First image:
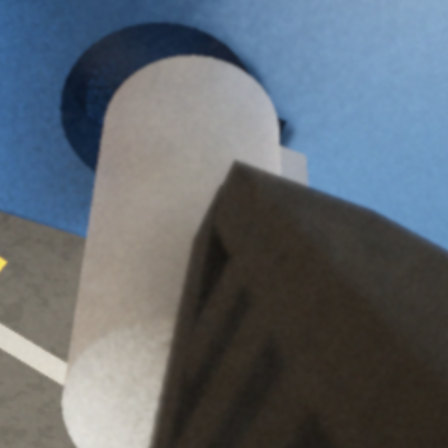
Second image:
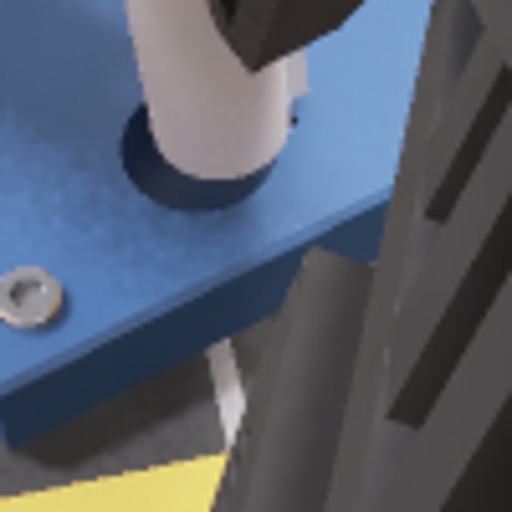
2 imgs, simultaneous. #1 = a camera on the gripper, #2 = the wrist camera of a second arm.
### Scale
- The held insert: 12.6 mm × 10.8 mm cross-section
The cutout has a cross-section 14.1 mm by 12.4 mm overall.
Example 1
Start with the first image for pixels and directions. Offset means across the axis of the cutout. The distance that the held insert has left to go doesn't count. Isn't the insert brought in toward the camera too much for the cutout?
No

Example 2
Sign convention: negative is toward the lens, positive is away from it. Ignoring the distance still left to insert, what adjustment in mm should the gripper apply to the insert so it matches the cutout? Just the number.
-0.8

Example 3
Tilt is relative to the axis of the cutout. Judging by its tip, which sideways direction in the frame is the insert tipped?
Right

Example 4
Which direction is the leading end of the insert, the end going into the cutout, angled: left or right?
right

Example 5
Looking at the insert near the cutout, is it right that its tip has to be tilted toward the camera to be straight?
Yes

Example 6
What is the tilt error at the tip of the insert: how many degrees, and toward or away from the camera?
2.4° away from the camera

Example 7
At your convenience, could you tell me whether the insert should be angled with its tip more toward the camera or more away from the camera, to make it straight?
Toward

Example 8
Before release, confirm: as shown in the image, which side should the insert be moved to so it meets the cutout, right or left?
Left

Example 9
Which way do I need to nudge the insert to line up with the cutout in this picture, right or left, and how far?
Left, 2.0 mm
